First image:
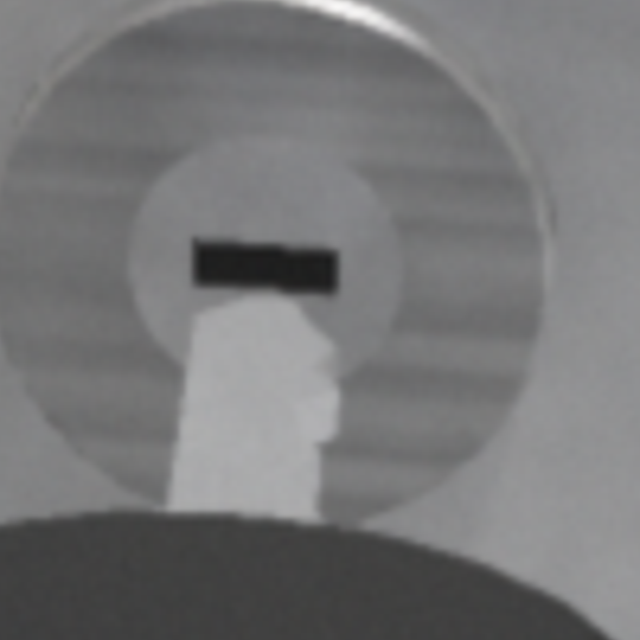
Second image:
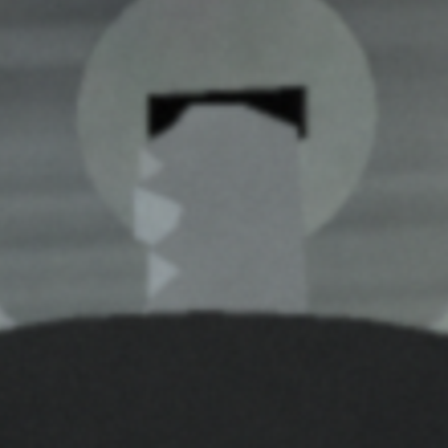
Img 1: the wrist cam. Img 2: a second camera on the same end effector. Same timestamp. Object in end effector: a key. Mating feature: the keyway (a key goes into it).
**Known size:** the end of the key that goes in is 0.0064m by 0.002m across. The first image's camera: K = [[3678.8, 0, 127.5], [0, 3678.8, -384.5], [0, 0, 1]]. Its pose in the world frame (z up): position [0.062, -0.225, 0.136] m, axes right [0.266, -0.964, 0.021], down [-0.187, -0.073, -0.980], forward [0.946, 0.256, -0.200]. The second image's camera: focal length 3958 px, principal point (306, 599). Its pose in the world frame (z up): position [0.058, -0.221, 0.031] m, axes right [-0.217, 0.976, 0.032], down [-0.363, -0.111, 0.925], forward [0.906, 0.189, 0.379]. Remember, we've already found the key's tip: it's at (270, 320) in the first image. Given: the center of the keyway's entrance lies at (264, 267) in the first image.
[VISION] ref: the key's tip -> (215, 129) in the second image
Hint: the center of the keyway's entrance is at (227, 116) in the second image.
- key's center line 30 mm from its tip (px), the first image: (244, 612)
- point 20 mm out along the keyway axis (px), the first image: (210, 452)
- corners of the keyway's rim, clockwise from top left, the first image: (192, 237), (339, 248), (337, 296), (190, 285)
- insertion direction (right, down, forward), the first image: [0.14, -0.19, 0.97]
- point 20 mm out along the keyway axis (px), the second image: (268, 259)
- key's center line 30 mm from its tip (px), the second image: (215, 407)
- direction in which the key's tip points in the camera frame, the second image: [-0.02, -0.41, 0.91]
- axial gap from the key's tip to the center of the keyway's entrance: 4.4 mm
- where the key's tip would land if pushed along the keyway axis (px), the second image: (208, 101)
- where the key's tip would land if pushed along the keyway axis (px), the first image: (281, 282)

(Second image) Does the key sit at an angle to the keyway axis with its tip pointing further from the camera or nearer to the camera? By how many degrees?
nearer, 1 degree

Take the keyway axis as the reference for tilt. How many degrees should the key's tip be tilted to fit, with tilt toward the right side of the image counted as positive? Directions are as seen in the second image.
-5°

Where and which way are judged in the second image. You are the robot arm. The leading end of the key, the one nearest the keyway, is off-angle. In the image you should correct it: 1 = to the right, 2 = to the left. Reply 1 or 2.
2

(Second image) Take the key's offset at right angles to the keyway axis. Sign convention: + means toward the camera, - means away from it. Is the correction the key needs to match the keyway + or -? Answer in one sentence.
The correction is -.

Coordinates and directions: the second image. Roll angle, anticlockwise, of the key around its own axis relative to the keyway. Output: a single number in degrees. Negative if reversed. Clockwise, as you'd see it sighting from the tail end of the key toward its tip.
-2
